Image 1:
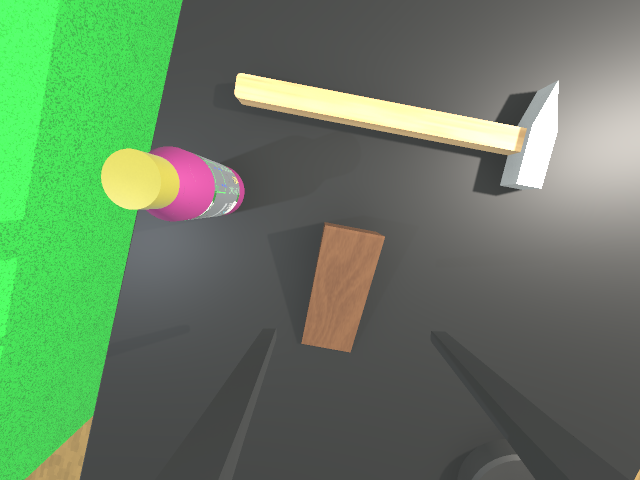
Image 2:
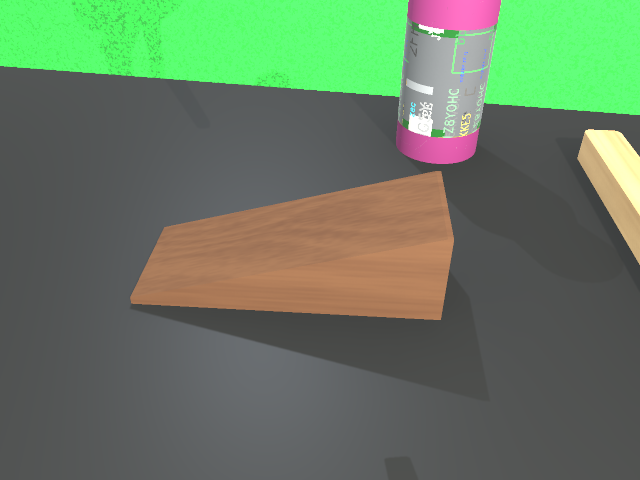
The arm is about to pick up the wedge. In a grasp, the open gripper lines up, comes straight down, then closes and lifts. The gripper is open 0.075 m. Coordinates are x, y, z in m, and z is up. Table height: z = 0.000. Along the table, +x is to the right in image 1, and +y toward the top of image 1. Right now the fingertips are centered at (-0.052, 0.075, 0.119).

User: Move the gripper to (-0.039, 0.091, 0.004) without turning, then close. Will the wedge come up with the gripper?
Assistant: Yes.

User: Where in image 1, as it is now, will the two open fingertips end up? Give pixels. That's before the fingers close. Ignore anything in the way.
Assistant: (310, 256) and (395, 258)

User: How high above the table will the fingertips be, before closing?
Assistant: 0.004 m
